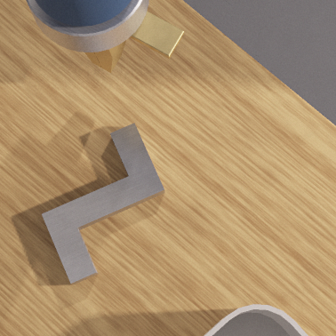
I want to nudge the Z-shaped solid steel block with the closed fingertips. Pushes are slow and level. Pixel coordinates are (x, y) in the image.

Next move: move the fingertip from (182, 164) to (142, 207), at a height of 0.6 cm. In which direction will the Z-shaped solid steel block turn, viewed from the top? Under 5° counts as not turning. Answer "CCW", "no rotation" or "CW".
CW
